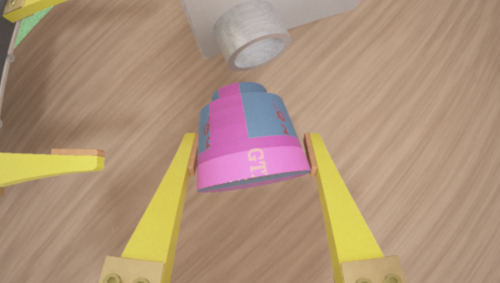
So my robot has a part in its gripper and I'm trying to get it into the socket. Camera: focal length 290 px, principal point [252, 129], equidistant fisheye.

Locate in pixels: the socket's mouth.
[259, 53]
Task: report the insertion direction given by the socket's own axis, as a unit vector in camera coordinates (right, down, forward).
[-0.38, -0.91, 0.18]
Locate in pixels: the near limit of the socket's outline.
[256, 42]
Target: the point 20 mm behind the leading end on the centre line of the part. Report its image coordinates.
[247, 141]
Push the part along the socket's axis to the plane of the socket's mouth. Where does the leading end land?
[226, 65]
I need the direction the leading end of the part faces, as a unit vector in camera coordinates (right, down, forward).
[-0.17, -0.95, 0.26]
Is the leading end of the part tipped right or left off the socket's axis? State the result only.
right
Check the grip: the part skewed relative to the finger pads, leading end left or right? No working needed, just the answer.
left
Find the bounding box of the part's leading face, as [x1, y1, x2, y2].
[212, 81, 264, 104]
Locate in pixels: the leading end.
[238, 93]
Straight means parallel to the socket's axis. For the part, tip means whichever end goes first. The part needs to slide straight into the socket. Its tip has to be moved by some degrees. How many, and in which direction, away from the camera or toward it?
6 degrees, toward the camera.
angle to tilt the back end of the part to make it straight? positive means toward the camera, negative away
-6°
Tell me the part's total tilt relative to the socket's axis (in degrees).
13
